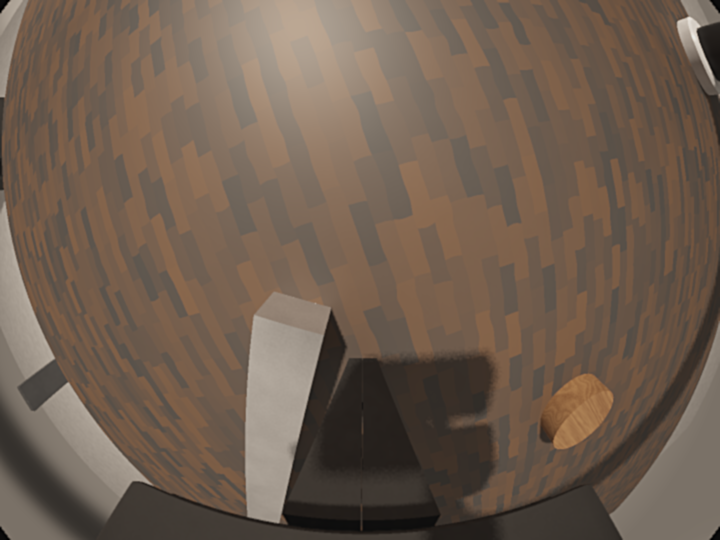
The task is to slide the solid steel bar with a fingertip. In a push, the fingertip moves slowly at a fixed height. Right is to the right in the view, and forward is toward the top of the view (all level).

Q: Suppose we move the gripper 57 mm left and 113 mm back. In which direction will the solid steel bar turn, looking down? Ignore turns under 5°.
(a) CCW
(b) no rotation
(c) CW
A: b

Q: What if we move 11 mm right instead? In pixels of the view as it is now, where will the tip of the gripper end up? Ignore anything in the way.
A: (384, 370)

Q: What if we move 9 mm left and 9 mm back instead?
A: (344, 384)
